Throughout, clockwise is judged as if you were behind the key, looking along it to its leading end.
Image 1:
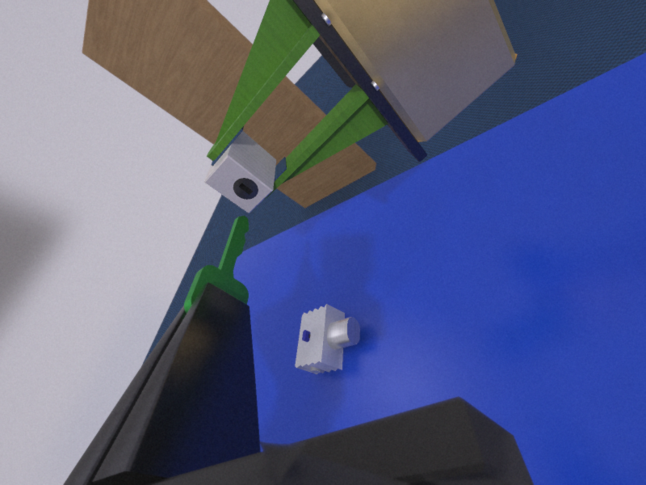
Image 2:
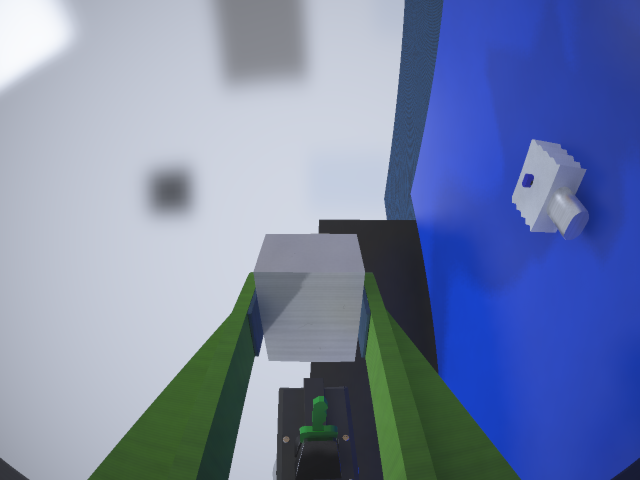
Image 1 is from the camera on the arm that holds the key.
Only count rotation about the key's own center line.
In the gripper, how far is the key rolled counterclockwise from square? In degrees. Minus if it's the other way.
0.0
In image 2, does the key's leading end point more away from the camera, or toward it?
Toward
